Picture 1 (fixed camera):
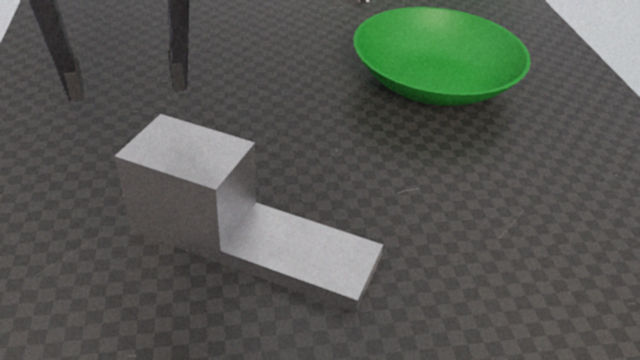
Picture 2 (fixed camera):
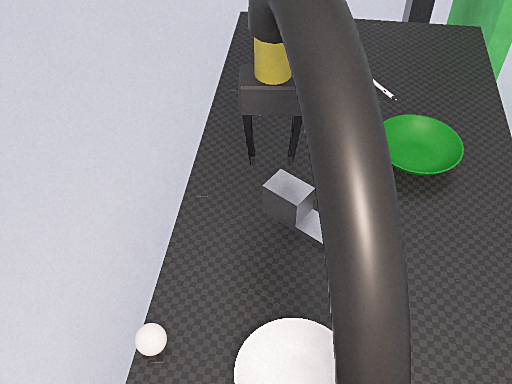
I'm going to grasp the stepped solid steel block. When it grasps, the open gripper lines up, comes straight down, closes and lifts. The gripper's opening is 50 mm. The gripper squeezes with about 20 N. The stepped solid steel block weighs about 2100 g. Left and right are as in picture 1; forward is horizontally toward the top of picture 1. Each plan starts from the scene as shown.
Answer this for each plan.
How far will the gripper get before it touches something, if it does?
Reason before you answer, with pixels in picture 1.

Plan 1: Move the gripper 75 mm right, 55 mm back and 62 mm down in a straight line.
Path of the gripper's tip: [128, 88] to [249, 232]
Height above the table: 96 mm to 34 mm
After 59 mm, a finger hits the stepped solid steel block at [148, 162].
Answer: About 59 mm

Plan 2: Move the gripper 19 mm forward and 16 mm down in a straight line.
Path of the gripper's tip: [128, 88] to [139, 93]
Height above the table: 96 mm to 80 mm
Nothing is in the way.
Answer: All the way

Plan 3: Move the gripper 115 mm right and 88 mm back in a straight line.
Path of the gripper's tip: [128, 88] to [322, 197]
Height above the table: 96 mm to 96 mm
Nothing is in the way.
Answer: All the way
